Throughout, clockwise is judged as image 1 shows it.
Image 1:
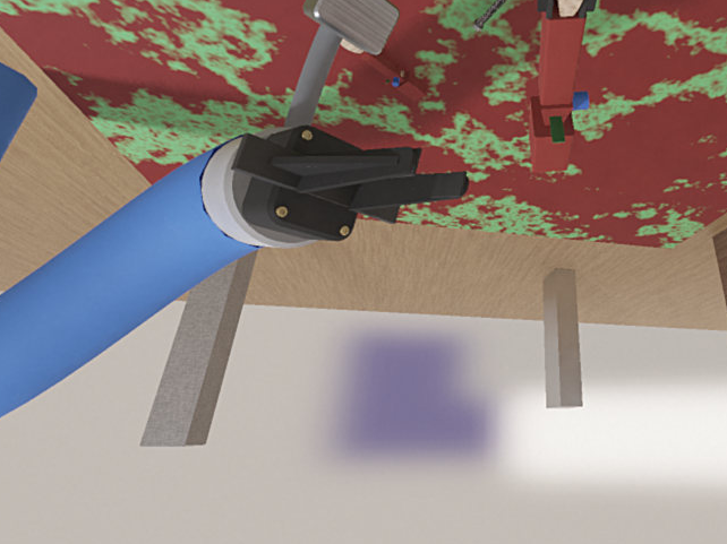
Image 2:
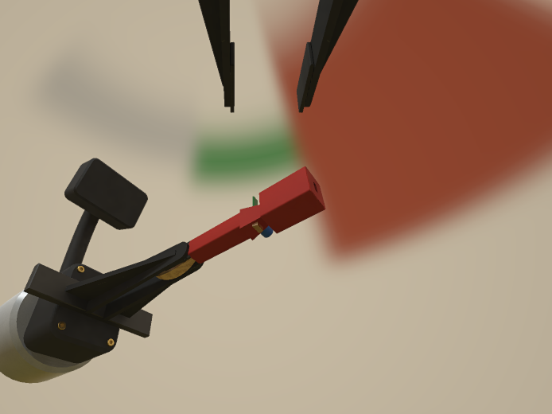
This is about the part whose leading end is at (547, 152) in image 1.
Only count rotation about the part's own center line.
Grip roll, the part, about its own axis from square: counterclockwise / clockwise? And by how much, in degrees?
counterclockwise, 4.2°
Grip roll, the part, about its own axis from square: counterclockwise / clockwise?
counterclockwise
